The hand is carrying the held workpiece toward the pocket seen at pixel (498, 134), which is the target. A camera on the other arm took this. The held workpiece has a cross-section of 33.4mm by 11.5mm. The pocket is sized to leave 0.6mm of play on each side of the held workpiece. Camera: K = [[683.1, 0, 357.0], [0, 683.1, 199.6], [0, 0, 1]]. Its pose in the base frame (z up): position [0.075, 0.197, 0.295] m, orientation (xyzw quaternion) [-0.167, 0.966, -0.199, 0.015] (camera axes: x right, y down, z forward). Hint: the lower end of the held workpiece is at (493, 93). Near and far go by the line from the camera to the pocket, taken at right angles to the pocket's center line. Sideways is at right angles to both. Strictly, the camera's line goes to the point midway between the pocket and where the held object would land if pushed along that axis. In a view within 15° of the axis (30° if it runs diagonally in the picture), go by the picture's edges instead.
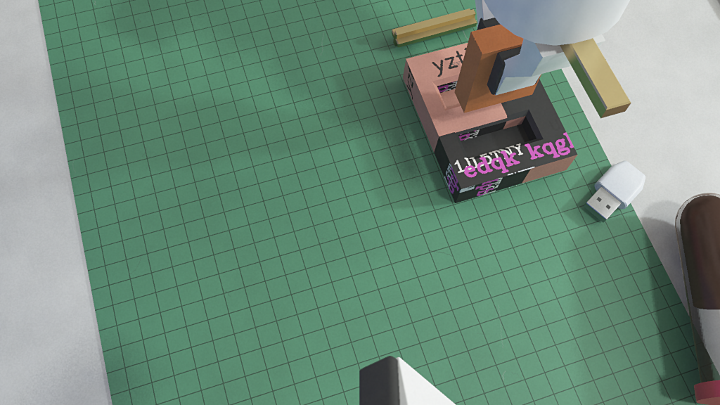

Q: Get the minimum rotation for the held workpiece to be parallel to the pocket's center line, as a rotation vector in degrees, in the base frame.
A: [-2, -1, 0]
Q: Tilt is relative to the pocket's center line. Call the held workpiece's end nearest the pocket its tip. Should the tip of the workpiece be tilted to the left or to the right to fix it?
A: The tip should be tilted to the left.
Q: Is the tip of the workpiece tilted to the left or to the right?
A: The tip is tilted to the right.
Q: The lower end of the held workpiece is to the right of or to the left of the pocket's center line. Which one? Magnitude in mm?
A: Left, 9.8 mm
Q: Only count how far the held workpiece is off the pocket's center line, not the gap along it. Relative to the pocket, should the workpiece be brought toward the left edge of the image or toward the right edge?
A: It should be brought toward the right edge.
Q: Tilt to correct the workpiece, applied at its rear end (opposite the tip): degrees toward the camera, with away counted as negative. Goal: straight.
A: 2.0°
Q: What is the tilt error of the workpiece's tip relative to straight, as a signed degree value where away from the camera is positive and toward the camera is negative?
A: -2.0°
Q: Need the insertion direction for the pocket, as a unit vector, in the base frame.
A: [0.00, 0.00, -1.00]
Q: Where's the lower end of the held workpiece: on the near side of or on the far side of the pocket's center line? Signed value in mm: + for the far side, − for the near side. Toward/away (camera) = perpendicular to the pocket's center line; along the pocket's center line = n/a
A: 9.4
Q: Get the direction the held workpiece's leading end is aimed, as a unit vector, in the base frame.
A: [-0.02, 0.04, -1.00]
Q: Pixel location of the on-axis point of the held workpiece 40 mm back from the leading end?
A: (514, 36)
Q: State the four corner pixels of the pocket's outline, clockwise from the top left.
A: (459, 133), (526, 113), (537, 136), (469, 156)
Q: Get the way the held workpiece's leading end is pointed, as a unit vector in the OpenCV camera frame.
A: [-0.03, 0.43, 0.90]
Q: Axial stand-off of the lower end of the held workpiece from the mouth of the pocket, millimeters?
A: 15.6 mm
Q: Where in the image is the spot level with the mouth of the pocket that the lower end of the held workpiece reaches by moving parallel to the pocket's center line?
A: (486, 111)
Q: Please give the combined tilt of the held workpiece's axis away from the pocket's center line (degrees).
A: 2.5°
